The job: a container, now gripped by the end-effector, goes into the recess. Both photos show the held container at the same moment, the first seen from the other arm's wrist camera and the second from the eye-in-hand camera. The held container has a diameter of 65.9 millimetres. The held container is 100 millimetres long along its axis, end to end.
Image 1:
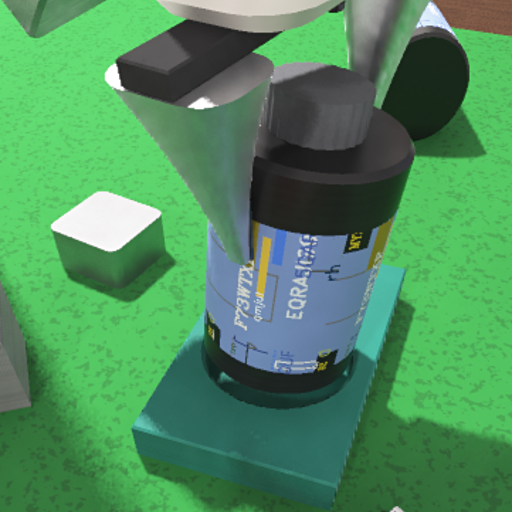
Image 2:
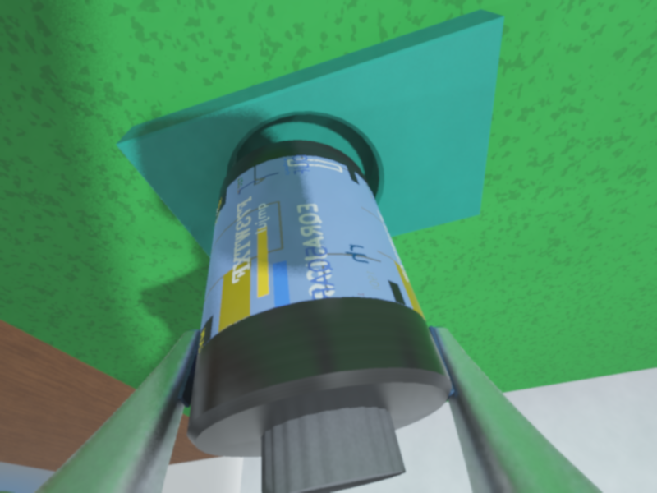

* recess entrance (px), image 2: (307, 191)
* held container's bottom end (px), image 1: (277, 344)

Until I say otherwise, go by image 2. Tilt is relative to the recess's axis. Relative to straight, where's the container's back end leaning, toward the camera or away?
It's leaning away from the camera.
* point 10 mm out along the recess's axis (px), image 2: (308, 203)
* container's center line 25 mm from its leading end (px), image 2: (302, 246)

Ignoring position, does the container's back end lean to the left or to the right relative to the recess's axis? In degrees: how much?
4.4° right

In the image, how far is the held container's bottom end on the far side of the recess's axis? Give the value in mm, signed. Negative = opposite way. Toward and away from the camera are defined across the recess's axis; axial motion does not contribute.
+2.2

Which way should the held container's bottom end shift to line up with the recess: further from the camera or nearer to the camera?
nearer
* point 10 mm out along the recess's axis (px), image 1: (280, 333)
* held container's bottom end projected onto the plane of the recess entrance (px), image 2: (296, 195)
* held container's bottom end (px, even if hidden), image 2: (296, 206)
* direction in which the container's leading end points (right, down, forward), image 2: [-0.16, -0.73, 0.66]
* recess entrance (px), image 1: (279, 350)
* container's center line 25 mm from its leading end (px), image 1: (286, 296)

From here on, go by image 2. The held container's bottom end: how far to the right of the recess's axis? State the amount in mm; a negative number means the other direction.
-5.2

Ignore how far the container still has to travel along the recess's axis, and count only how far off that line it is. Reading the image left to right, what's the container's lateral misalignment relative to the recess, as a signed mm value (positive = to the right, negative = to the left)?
-5.2 mm
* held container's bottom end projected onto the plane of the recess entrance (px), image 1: (276, 358)
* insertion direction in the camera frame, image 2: [-0.09, -0.70, 0.71]

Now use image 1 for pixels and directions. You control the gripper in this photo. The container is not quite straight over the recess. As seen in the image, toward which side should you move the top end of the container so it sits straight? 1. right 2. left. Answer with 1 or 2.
2

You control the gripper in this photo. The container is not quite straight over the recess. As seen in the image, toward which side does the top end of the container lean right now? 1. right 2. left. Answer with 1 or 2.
1
